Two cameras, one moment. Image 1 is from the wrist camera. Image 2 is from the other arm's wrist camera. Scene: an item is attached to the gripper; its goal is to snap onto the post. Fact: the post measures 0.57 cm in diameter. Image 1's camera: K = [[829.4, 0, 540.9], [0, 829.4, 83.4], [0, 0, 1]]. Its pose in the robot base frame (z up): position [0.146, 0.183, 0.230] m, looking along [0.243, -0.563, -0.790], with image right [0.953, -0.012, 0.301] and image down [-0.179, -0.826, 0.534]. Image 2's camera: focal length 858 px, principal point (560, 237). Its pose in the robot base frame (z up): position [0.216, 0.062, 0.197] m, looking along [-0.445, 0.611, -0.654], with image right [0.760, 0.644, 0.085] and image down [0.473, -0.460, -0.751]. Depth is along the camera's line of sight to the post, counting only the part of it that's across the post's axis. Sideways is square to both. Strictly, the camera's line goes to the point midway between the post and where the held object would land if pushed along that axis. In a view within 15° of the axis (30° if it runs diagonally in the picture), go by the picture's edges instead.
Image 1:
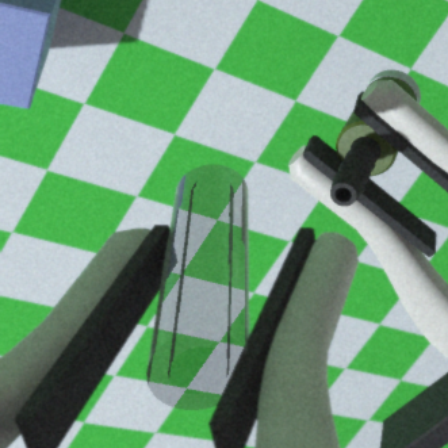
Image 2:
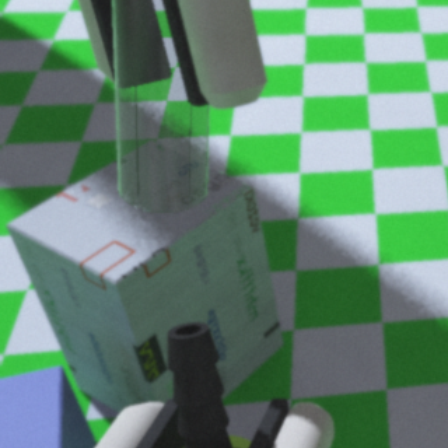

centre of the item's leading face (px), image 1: (212, 194)
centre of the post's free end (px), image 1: (343, 194)
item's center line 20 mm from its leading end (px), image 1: (207, 265)
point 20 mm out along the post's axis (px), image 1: (309, 262)
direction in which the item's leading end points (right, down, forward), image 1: [-0.32, -0.34, 0.88]
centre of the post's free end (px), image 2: (188, 330)
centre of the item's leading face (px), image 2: (163, 192)
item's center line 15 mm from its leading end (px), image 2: (163, 84)
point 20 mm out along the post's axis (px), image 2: (159, 160)
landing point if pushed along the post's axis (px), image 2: (178, 279)
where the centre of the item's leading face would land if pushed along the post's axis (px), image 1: (241, 158)
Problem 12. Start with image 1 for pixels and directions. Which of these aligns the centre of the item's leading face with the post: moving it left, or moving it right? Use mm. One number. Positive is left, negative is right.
-17
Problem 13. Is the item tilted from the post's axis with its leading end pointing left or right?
left
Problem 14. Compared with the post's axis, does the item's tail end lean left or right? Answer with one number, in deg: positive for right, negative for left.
+16.1
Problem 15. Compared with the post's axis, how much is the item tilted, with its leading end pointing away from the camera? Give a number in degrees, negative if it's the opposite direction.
+11.5
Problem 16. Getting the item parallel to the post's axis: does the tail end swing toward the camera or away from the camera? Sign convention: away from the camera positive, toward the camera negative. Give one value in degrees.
+11.5
